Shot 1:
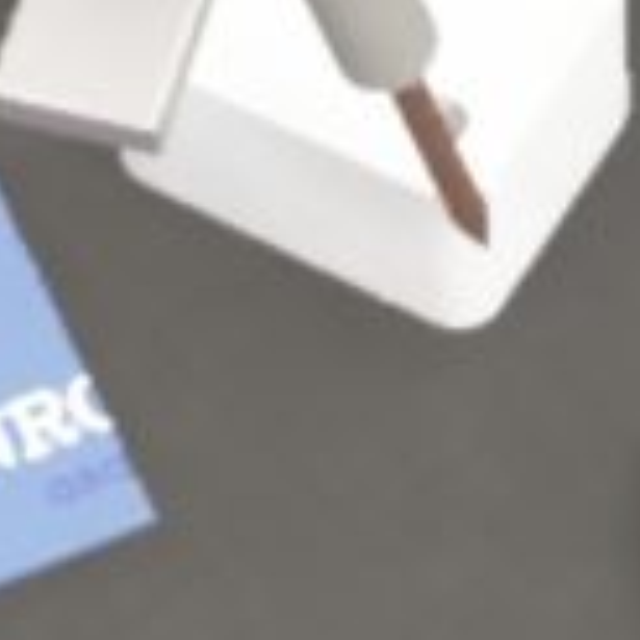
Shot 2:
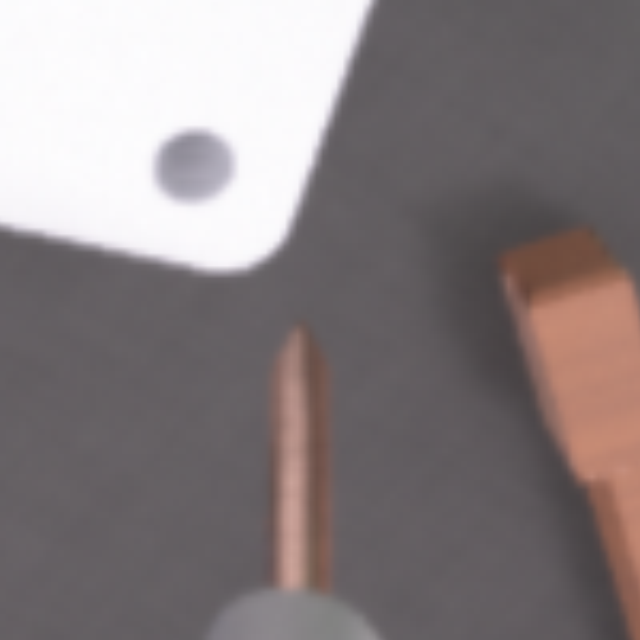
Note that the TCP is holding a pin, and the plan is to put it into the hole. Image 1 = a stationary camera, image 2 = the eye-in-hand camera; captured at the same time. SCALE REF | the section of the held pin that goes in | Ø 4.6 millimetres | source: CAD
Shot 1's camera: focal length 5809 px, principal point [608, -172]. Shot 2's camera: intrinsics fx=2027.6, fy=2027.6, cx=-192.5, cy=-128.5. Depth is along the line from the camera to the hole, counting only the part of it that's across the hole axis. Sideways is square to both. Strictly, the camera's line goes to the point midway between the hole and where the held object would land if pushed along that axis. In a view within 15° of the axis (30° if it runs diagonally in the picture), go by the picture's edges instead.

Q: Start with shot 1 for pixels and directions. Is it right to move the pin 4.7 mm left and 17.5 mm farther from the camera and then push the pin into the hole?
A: Not yet. Swing the pin's back end 14 degrees right, pivoting on its tip. Then make that move, and guide it straight in.
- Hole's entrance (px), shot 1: [437, 120]
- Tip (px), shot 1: [486, 246]
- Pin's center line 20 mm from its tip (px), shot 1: [438, 149]
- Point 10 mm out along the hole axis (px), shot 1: [434, 71]
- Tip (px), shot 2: [302, 322]
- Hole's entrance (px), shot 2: [193, 167]
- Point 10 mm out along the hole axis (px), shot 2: [215, 225]
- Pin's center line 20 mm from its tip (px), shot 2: [299, 470]
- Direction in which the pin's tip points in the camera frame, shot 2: [0.23, -0.38, 0.90]
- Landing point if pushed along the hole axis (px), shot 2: [301, 321]
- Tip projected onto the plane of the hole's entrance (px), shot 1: [486, 247]
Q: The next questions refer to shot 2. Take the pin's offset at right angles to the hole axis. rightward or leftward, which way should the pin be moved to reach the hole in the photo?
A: leftward
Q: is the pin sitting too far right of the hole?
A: yes
